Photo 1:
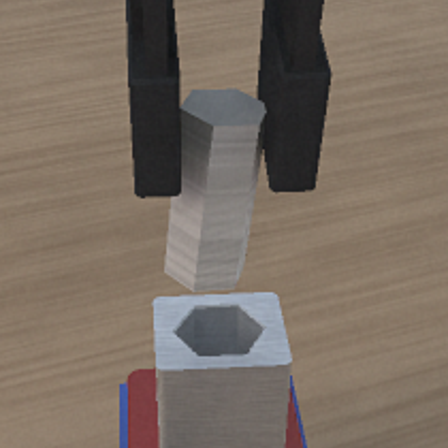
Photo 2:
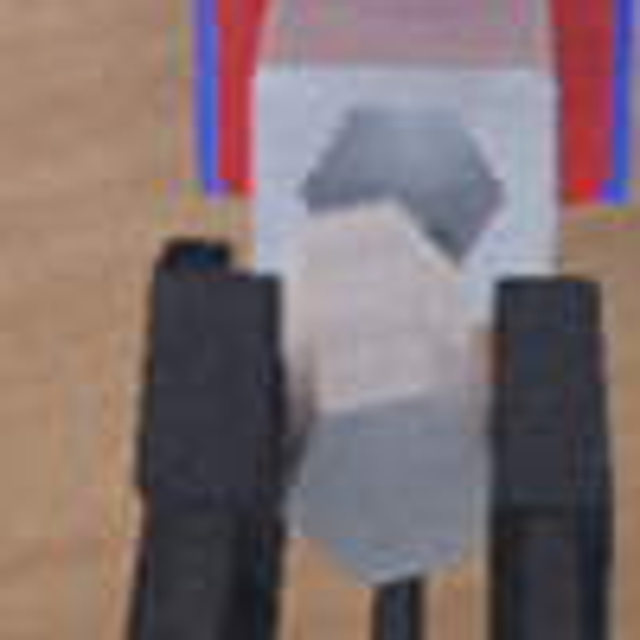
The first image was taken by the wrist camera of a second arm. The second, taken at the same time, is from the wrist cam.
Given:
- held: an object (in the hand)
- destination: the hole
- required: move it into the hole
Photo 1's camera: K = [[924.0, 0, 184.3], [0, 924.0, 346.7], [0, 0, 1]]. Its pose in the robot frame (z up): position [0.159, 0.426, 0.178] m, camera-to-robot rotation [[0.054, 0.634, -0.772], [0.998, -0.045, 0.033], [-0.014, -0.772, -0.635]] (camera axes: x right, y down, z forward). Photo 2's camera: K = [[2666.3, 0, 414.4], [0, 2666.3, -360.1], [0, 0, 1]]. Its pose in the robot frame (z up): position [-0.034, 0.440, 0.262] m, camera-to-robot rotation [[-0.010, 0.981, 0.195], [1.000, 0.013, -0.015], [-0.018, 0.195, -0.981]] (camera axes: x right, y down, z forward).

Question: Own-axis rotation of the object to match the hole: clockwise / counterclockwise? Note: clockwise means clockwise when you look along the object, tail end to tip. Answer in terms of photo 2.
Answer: Clockwise

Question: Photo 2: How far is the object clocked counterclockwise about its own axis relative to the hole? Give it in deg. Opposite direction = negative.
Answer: 11

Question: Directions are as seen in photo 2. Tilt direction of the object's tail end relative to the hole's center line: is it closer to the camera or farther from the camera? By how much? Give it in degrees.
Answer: 0°

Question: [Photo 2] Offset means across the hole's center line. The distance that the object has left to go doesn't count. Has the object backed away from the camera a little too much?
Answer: Yes

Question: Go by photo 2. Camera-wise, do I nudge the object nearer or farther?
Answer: nearer

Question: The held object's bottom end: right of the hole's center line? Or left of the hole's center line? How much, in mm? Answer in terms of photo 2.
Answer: Left, 2.5 mm

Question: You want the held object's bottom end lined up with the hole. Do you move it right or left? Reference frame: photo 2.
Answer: Right

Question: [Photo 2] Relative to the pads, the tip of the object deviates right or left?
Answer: Left

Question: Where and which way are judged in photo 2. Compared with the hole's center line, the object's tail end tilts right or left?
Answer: Right

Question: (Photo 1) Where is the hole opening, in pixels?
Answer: (219, 329)

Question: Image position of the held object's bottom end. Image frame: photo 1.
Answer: (204, 269)

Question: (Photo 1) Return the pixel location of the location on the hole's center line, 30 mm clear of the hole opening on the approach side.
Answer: (221, 163)

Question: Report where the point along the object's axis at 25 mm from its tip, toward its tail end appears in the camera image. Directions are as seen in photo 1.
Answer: (223, 117)

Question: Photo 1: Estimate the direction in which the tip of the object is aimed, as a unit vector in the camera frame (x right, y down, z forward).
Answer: [-0.09, 0.77, 0.63]

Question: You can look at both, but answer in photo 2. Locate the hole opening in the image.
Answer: (403, 196)

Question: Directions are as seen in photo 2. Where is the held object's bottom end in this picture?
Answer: (360, 284)

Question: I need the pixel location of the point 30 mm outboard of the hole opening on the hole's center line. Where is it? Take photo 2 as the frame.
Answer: (392, 396)

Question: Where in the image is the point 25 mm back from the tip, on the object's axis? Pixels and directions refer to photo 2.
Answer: (390, 475)

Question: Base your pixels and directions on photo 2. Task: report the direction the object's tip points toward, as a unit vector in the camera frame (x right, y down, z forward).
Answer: [-0.09, -0.20, 0.98]

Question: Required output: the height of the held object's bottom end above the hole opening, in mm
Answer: 12.6 mm

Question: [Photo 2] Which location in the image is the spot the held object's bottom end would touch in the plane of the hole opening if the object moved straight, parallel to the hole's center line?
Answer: (367, 208)

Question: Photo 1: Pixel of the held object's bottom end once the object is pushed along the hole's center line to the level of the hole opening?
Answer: (204, 333)
